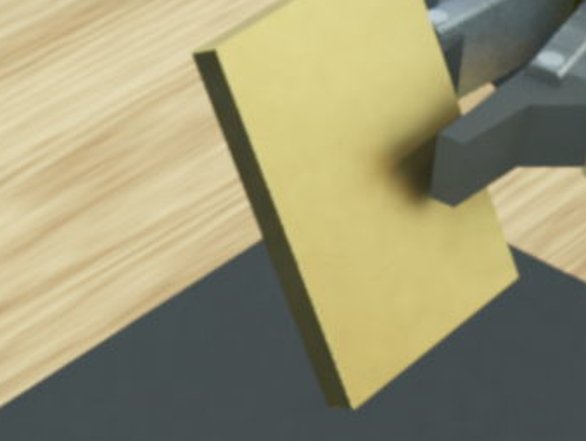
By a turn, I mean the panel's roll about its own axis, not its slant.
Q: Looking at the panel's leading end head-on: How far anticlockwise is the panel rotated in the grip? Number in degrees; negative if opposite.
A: +29
